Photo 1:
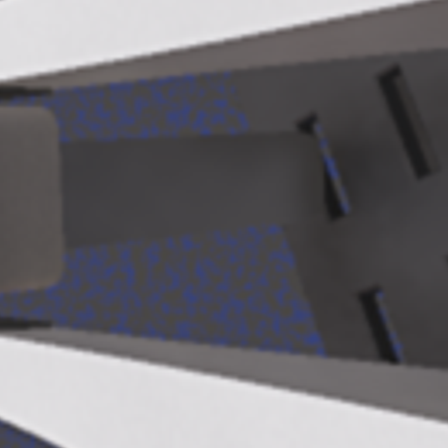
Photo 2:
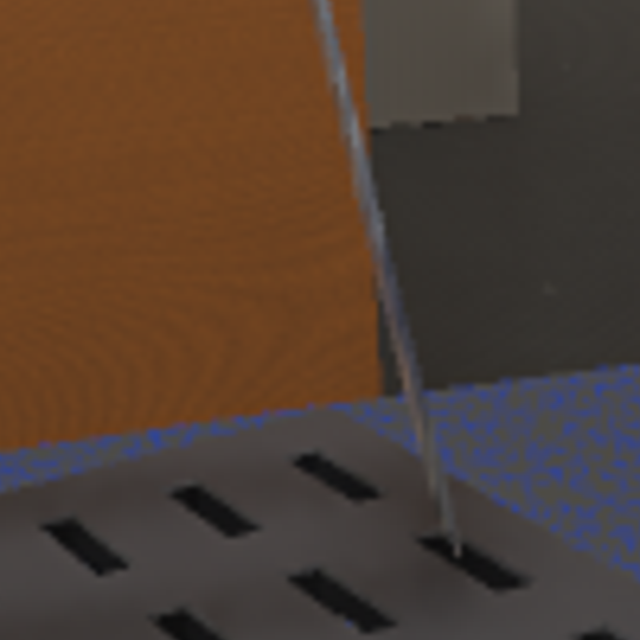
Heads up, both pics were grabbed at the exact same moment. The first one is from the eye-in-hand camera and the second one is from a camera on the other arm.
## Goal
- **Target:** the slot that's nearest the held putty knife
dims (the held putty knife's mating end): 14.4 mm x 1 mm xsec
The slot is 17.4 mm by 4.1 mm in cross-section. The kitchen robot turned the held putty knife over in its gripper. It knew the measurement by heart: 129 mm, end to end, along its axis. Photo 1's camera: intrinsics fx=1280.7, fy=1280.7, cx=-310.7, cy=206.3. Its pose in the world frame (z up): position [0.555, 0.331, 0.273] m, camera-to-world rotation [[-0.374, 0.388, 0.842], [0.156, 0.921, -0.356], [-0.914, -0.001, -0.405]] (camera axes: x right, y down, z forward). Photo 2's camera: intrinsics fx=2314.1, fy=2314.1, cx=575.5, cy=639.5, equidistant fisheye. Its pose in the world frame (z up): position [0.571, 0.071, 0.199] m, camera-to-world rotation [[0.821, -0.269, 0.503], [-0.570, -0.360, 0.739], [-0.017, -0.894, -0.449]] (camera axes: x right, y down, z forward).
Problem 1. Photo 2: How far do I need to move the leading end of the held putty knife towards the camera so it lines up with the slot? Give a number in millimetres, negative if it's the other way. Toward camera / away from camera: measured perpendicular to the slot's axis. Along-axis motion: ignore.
1.1

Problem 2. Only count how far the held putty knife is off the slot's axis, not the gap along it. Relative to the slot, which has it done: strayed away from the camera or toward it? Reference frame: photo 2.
away

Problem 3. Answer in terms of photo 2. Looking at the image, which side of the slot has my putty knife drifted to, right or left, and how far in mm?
Left, 2.2 mm

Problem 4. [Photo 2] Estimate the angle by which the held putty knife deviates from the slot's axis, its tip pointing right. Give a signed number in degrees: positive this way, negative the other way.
10.7

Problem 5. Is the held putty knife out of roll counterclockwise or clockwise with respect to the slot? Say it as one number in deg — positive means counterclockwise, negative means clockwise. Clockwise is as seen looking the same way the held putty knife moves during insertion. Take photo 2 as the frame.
-22.8

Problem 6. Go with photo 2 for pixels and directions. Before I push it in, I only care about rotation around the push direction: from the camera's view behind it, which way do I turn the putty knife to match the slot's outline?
Counterclockwise
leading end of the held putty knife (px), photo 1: (322, 174)
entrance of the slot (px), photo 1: (320, 166)
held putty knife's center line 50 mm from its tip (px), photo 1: (125, 190)
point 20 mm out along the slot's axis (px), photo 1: (229, 164)
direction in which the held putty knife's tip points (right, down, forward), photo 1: [0.83, -0.06, 0.56]
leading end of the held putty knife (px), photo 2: (450, 537)
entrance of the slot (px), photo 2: (471, 558)
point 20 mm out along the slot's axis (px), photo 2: (465, 386)
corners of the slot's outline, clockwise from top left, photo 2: (414, 537), (445, 528), (531, 581), (499, 590)
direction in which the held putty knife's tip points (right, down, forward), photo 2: [0.20, 0.88, 0.42]
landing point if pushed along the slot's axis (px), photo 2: (451, 555)
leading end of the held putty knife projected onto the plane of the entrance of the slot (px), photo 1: (331, 174)
